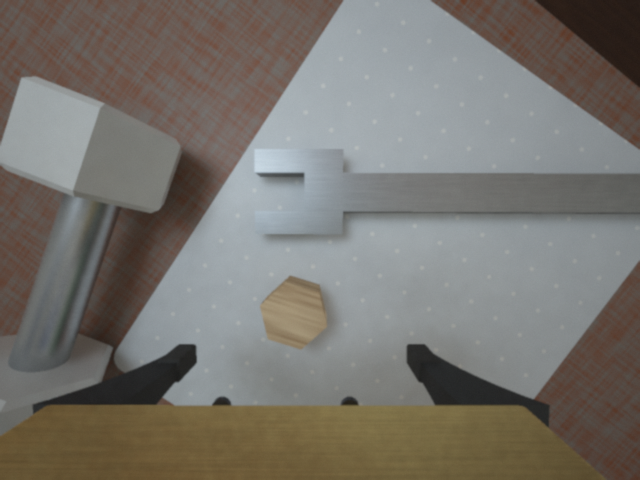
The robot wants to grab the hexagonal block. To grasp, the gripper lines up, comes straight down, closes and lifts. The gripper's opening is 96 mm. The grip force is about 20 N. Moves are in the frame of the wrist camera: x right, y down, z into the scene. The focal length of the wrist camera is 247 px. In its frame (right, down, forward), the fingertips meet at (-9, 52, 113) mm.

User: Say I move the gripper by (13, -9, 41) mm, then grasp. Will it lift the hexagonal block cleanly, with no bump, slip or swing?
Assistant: Yes

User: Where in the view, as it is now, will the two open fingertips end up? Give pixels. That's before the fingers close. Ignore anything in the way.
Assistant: (249, 308) and (403, 308)

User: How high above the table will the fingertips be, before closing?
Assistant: 13 mm

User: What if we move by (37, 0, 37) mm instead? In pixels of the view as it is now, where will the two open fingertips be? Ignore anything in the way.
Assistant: (288, 326) and (446, 325)

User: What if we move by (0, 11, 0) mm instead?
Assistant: (197, 378) and (406, 378)

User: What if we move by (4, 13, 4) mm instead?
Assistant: (210, 376) and (411, 376)
